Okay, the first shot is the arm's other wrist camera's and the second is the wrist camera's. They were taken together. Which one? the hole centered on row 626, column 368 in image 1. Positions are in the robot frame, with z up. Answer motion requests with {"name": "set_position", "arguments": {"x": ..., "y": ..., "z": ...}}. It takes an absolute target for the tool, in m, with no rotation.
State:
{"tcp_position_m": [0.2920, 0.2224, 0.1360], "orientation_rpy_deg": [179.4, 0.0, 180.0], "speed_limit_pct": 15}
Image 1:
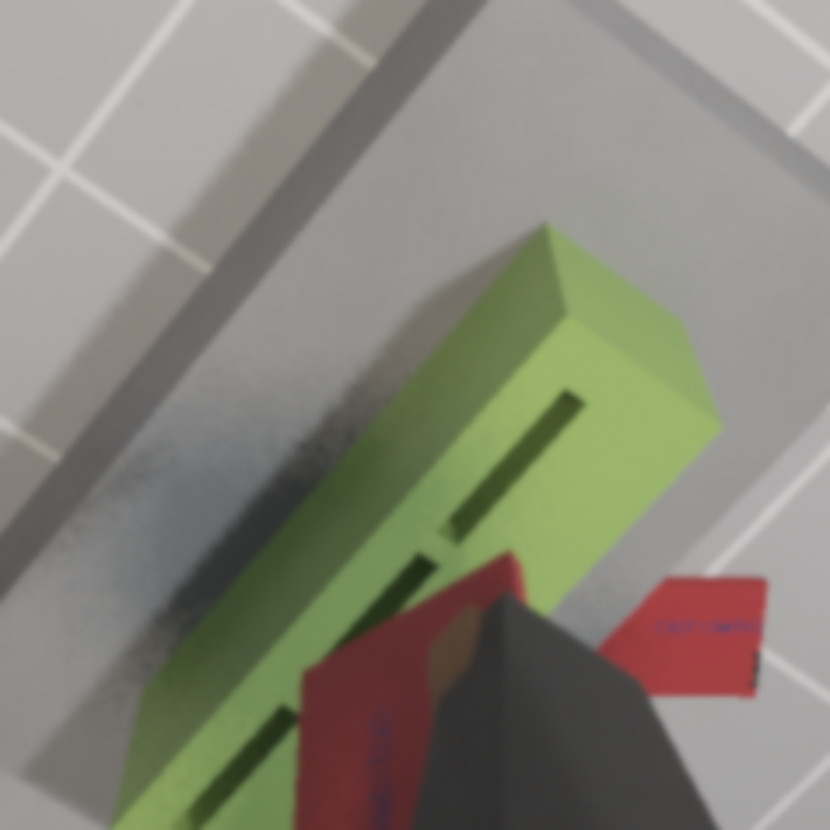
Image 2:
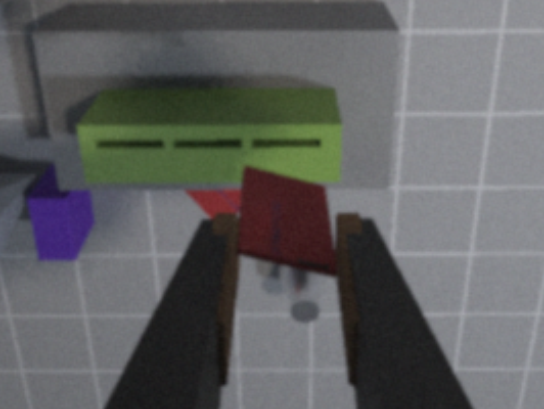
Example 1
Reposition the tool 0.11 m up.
{"name": "set_position", "arguments": {"x": 0.2920, "y": 0.2224, "z": 0.2460}}
